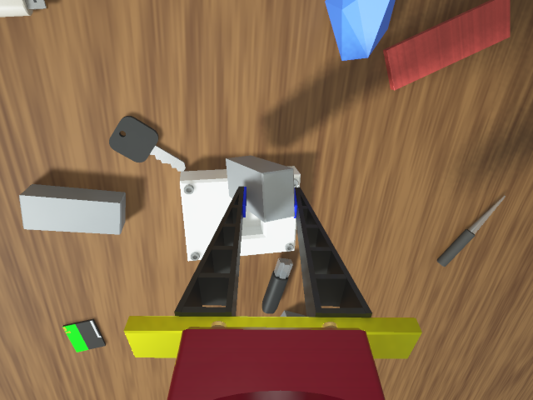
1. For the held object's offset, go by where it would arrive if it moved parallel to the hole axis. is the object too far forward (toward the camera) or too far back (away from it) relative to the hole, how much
too far forward, 42.1 mm
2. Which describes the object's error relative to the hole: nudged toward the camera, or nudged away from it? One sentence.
It's nudged toward the camera.
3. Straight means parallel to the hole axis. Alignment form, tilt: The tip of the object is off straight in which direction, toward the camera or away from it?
The tip is off straight by 8° away from the camera.
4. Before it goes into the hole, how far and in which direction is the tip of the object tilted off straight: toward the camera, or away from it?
8° away from the camera
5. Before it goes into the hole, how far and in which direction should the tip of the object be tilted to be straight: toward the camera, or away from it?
8° toward the camera
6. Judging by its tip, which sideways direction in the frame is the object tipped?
Left
